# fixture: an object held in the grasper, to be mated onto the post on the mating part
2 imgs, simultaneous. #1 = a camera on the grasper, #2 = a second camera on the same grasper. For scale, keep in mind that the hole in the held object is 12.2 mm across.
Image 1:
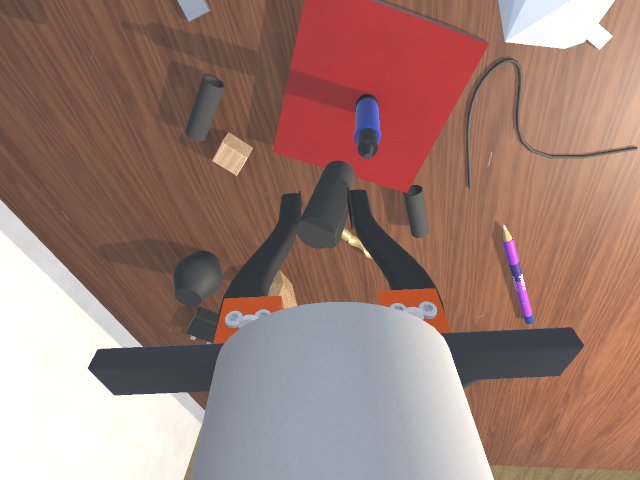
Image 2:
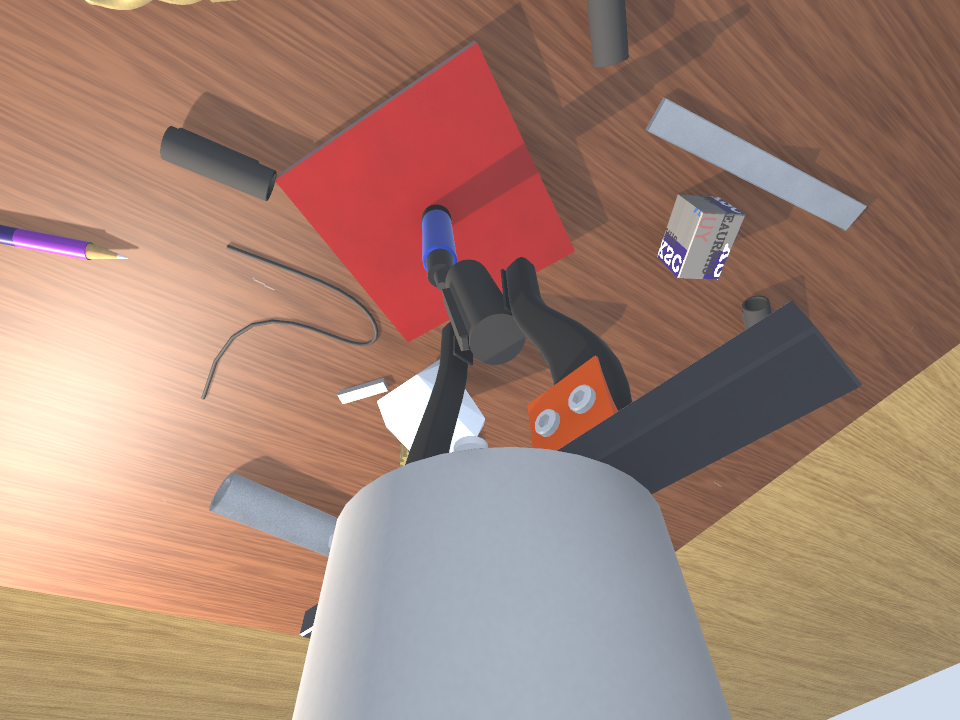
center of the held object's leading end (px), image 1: [339, 174]
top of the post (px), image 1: [367, 156]
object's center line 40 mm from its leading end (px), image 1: [318, 226]
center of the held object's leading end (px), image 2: [467, 280]
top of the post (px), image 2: [442, 286]
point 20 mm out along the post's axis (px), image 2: [444, 313]
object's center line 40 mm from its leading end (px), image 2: [494, 332]
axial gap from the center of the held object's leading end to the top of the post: 17 mm
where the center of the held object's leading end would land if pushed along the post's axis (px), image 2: [463, 259]
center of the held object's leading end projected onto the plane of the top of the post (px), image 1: [341, 158]
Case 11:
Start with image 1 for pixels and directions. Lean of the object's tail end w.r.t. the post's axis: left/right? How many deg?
left, 8.5 deg
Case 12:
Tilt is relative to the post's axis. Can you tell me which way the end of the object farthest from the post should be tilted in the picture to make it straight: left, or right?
Right
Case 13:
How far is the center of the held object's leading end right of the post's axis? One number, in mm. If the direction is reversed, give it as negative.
-13
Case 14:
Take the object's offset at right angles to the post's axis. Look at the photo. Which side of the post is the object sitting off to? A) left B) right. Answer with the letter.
A
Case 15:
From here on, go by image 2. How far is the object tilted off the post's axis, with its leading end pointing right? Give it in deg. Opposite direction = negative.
-6.4
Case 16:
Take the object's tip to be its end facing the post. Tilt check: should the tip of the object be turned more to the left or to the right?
right
